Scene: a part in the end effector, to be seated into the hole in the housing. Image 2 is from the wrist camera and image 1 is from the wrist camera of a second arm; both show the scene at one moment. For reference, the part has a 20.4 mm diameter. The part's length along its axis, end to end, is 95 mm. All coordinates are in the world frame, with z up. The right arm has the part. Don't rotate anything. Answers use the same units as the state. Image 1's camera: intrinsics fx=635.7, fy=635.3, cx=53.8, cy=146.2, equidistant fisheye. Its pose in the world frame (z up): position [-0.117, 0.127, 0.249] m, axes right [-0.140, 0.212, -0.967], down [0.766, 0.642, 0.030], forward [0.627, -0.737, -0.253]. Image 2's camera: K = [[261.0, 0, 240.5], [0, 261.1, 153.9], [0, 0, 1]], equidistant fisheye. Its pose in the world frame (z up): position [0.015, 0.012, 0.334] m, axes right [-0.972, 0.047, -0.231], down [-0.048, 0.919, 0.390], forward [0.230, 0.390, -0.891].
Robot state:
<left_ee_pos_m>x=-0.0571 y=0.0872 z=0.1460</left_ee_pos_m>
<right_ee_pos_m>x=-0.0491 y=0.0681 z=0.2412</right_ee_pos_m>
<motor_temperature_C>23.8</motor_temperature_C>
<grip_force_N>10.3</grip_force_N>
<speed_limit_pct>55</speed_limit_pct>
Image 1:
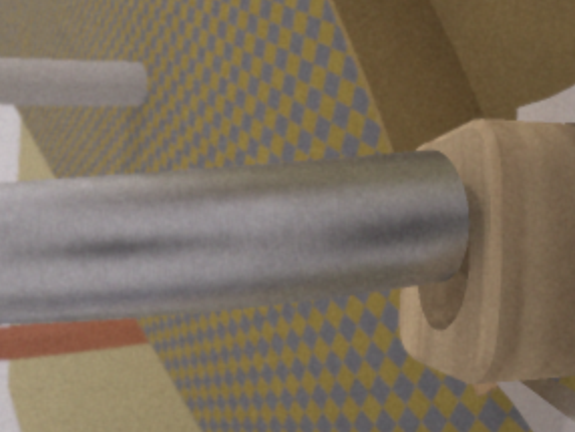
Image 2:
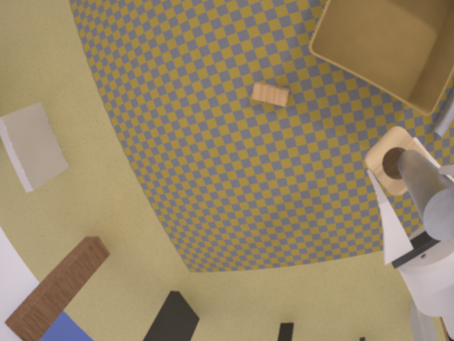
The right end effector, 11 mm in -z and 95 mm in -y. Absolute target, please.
x=-0.0491 y=-0.0269 z=0.2302

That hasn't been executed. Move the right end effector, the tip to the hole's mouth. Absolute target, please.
x=-0.0407 y=0.0708 z=0.2354
